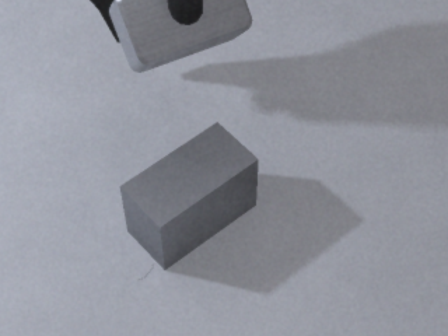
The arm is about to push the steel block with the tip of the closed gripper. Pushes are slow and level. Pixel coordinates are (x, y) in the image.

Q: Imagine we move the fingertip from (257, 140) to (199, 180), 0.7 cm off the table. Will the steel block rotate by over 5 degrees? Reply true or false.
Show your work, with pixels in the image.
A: In the image, it goes mostly left.
The center of mass is at (191, 196). Projected to the push's height, it's at (191, 210).
The push's line passes above the center of mass.
Pushing left, above the center of mass, turns it counterclockwise.
Answer: true
